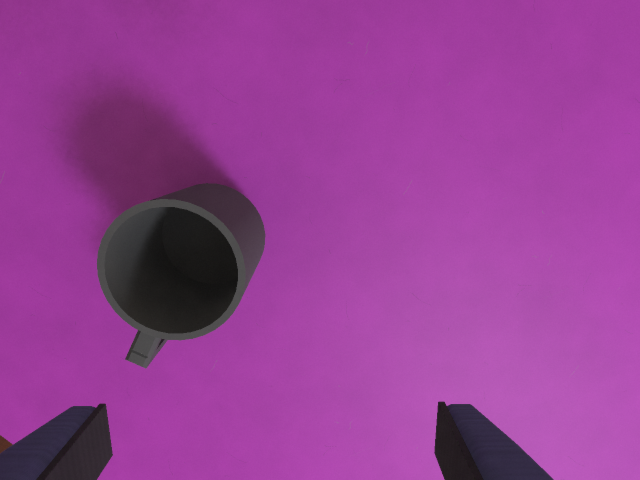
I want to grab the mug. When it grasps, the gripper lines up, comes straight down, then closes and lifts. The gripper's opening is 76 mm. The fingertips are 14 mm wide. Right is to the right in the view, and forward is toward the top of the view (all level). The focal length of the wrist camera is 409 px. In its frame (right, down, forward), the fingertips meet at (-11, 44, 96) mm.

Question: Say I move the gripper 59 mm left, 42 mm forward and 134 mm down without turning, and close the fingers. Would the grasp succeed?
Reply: No
